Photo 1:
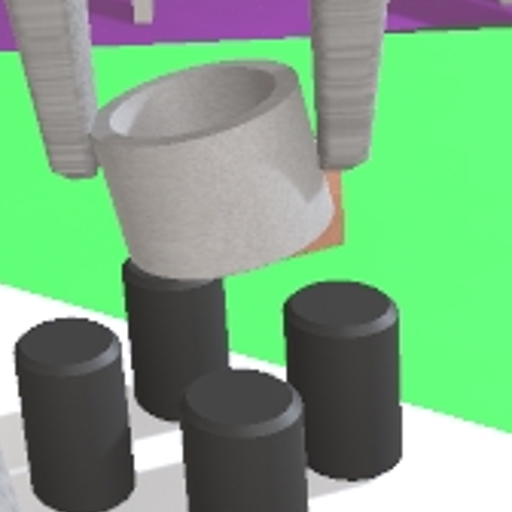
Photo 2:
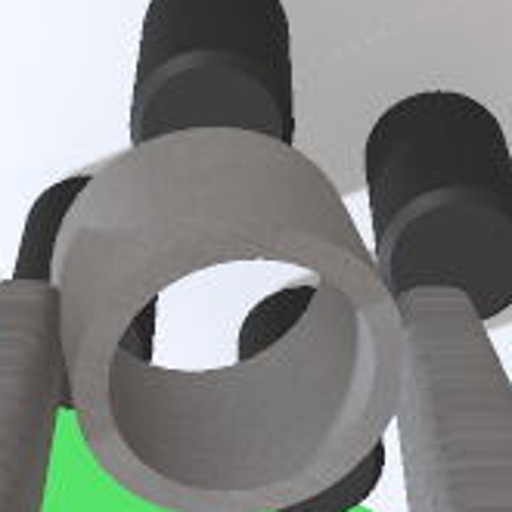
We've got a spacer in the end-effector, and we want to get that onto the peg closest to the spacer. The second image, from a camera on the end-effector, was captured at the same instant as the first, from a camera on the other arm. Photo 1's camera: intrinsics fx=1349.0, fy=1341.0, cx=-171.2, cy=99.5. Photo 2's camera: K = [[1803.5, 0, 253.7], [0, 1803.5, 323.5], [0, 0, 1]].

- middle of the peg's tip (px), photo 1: (238, 395)
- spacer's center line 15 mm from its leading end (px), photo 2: (229, 341)
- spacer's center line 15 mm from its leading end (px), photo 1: (203, 141)
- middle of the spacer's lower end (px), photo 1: (228, 229)
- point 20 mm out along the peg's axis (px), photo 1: (230, 284)
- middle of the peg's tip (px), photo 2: (211, 132)
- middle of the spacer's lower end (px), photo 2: (204, 266)
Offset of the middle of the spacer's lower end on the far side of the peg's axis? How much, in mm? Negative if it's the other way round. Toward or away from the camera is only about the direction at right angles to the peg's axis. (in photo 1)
2
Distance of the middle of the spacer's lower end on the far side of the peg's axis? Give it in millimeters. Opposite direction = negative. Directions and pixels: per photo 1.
2
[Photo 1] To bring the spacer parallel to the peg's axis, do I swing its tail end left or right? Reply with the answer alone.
right
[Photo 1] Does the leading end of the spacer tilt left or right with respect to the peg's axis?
right
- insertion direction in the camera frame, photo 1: [0.17, 0.93, 0.33]
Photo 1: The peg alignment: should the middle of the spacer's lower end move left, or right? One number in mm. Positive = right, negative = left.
0
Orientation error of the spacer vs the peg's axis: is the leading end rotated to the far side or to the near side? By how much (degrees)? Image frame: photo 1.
near side, 1°
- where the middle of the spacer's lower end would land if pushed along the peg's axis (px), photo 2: (209, 148)
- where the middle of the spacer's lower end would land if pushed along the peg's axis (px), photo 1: (240, 388)
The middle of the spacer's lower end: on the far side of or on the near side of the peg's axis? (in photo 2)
far side
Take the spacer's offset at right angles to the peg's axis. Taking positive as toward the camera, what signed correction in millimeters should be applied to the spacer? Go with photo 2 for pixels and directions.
+2 mm
